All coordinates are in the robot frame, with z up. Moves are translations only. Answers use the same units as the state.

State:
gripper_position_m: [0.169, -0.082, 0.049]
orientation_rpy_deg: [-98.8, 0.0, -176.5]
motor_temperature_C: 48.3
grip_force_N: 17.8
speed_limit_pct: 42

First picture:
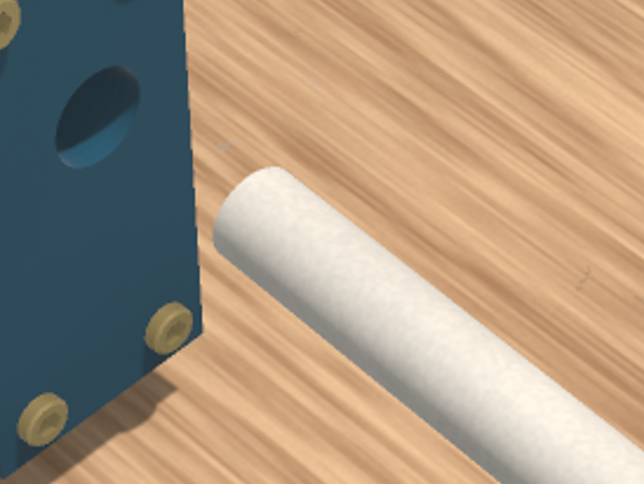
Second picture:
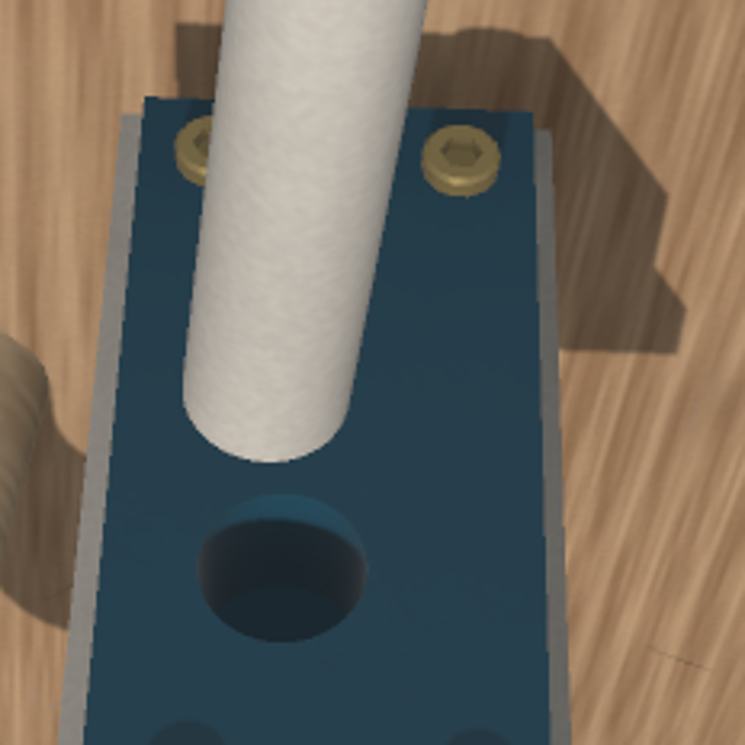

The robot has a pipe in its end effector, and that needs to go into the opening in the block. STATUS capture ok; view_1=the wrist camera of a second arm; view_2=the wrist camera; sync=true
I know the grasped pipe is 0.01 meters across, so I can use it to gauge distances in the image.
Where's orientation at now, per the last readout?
[-98.8, 0.0, -176.5]
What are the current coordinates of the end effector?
[0.169, -0.082, 0.049]
